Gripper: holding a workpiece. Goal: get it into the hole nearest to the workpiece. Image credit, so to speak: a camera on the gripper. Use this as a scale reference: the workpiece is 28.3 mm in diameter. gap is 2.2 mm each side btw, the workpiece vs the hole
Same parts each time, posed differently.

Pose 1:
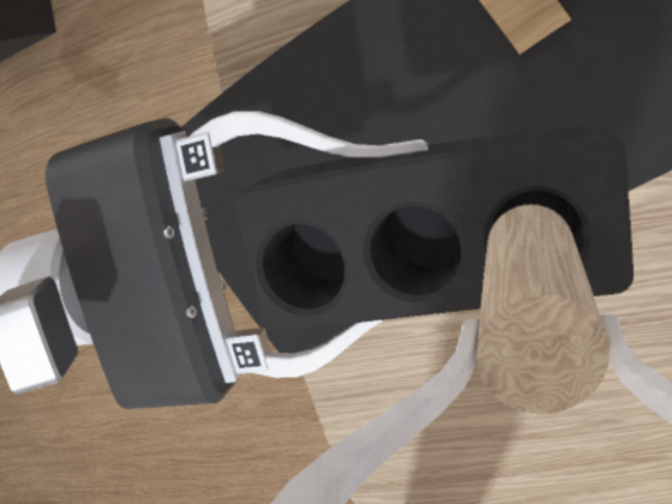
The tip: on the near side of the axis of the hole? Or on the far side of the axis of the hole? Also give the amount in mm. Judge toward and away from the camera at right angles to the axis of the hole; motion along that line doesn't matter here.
far side, 1 mm
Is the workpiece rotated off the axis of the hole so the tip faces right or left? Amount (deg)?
left, 2°
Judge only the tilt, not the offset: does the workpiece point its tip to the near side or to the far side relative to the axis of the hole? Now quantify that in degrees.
near side, 1°
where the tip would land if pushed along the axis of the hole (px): (530, 240)

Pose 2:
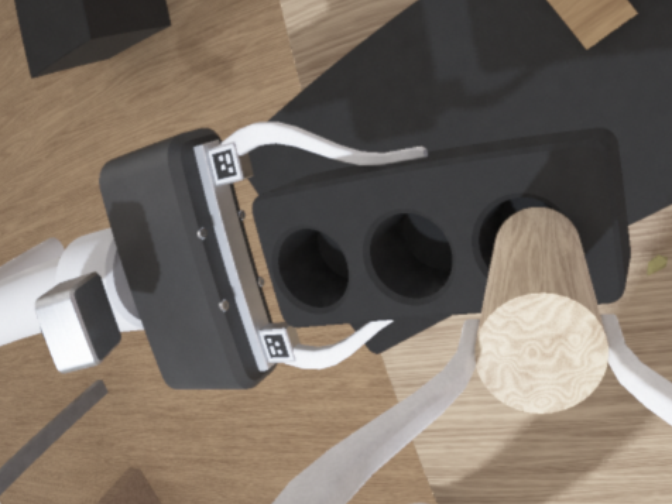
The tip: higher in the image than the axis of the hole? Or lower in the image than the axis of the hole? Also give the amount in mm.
0 mm
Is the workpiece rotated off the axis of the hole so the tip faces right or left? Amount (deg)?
left, 12°
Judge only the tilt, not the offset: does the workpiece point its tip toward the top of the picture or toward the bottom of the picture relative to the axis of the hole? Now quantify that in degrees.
down, 1°
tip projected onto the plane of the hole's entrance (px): (540, 245)

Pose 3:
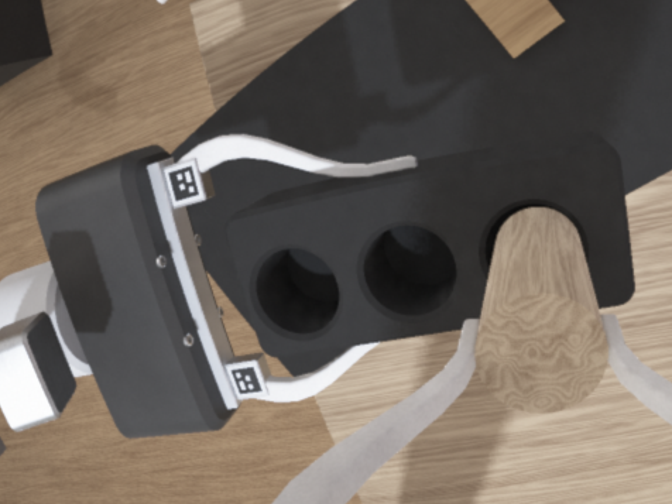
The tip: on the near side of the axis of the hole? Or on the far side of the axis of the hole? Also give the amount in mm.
near side, 2 mm
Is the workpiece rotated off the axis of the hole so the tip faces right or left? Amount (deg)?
0°
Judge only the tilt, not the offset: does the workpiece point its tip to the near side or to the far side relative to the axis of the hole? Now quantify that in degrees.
0°
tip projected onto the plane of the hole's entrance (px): (538, 248)

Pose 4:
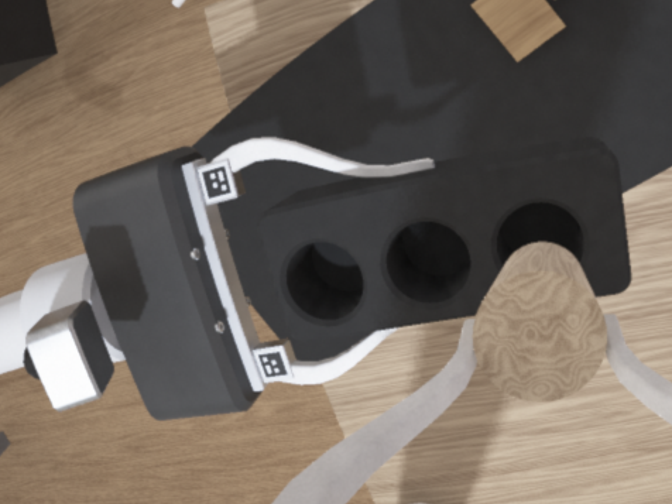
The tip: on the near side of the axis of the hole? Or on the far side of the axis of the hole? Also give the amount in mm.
far side, 6 mm
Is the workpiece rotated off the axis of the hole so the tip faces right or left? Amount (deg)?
right, 1°
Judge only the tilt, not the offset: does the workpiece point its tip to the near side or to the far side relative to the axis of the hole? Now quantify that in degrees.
far side, 12°
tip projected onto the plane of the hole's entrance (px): (541, 261)
